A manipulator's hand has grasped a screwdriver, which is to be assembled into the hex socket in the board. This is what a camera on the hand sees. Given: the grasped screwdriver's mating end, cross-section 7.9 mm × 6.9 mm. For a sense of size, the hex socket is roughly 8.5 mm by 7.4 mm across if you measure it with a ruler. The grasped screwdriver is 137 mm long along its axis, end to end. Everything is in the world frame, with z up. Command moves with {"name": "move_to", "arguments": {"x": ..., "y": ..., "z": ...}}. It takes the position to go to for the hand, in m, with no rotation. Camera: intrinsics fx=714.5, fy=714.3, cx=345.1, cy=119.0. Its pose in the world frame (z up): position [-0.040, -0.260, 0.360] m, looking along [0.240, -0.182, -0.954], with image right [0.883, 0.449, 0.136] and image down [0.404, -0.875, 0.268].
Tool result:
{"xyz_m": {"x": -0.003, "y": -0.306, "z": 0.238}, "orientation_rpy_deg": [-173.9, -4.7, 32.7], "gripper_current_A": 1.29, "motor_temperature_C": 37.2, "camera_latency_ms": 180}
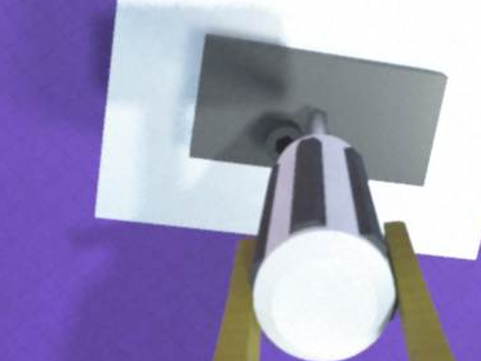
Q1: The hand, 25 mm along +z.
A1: {"name": "move_to", "arguments": {"x": -0.003, "y": -0.306, "z": 0.263}}
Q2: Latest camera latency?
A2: 180 ms
